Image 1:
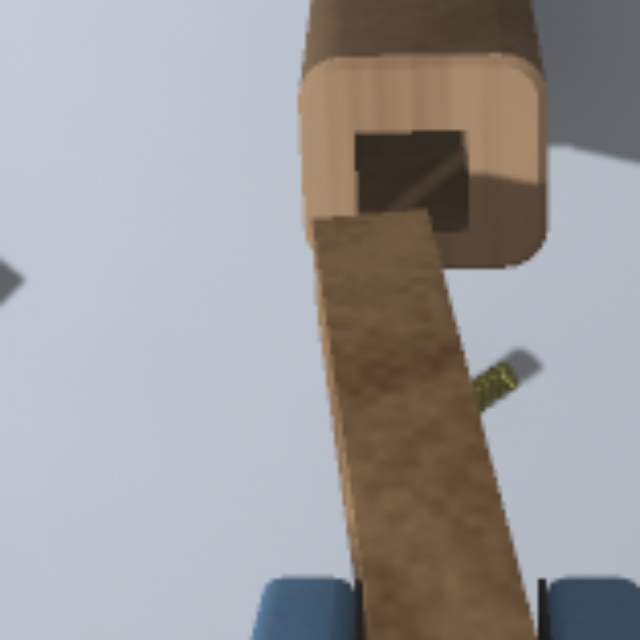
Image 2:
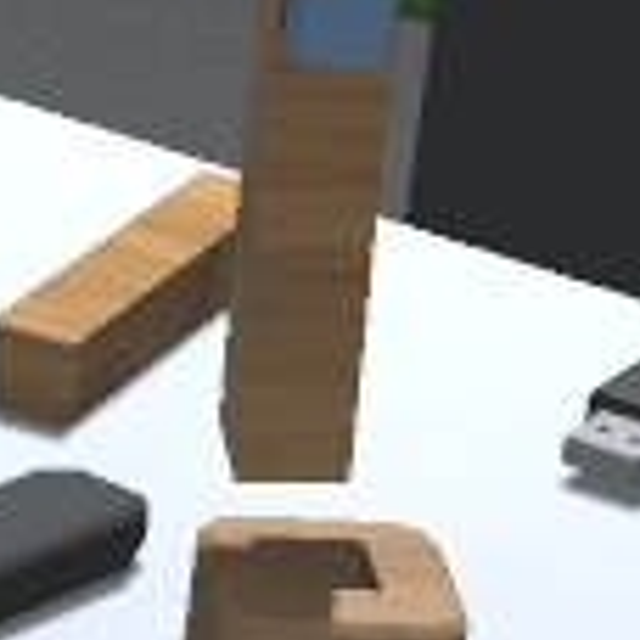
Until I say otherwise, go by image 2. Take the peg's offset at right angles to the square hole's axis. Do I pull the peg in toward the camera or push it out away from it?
Pull it in toward the camera, 3.8 mm.
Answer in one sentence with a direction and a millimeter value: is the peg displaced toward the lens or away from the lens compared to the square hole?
It is displaced 3.8 mm away from the lens.
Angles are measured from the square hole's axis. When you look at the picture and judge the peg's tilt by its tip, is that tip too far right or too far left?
The tip is too far right.
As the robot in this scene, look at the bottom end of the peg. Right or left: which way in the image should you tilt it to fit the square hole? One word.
left
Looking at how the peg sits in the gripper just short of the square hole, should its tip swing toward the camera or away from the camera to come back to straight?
Its tip should swing 7.6° toward the camera.
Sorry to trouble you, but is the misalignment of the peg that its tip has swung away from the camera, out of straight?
Yes
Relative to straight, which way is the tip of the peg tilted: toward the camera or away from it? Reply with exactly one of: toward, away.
away
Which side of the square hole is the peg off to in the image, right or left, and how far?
Left, 5.2 mm
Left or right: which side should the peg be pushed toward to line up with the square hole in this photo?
right
